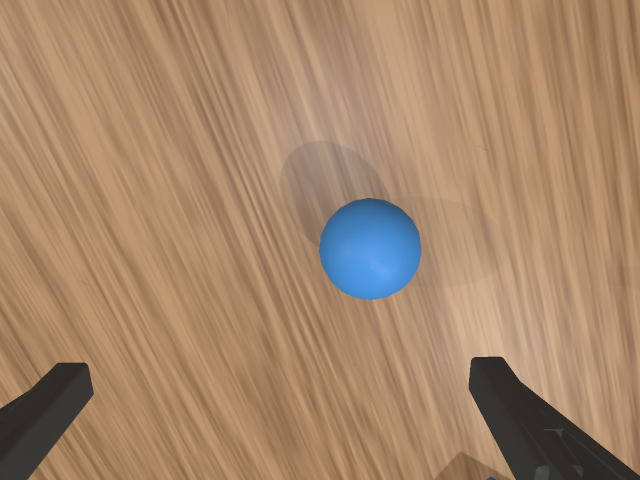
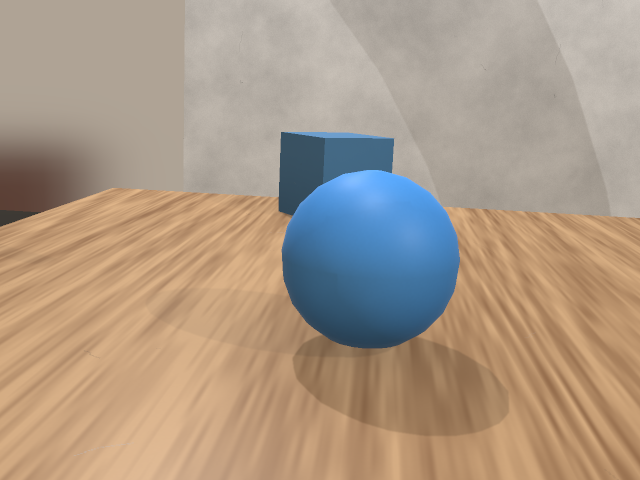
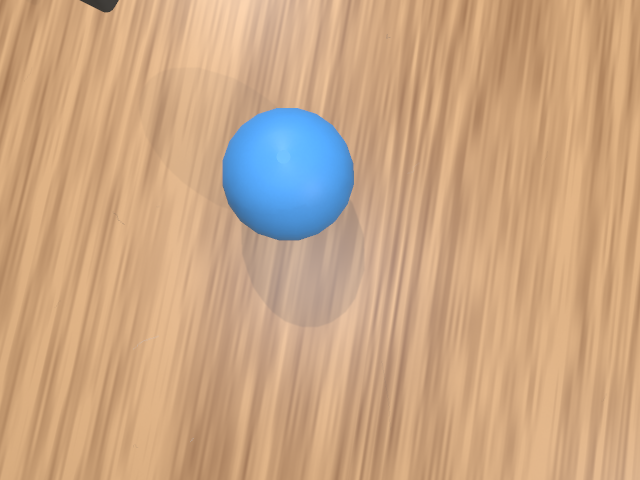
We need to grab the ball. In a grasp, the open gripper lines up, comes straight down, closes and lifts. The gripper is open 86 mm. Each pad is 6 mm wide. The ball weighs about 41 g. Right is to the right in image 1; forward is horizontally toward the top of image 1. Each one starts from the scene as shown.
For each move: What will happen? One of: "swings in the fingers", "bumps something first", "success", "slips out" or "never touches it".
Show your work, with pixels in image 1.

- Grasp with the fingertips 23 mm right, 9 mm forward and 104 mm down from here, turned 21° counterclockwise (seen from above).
Open fingertips: (262, 255) and (442, 186)
Their height above the table: 44 mm
Way in: clear.
Between the pads: nothing. They close 2 mm to the side of it.
Answer: never touches it

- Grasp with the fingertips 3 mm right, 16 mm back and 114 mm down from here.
Open fingertips: (220, 266) and (396, 264)
Their height above the table: 34 mm
Way in: a finger hits the ball at (402, 266).
Answer: bumps something first

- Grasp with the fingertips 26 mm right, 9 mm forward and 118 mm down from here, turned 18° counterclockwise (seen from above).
Open fingertips: (271, 241) and (441, 185)
Their height above the table: 29 mm
Way in: clear.
The fingers overlap it by 14 mm from their tips.
They meet a corner or a slope.
That's too steep for friction to hold.
Answer: slips out

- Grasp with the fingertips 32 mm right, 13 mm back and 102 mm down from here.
Open fingertips: (277, 269) and (464, 266)
Their height above the table: 46 mm
Way in: clear.
The fingers overlap it by 5 mm from their tips.
They meet a corner or a slope.
That's too steep for friction to hold.
Answer: slips out
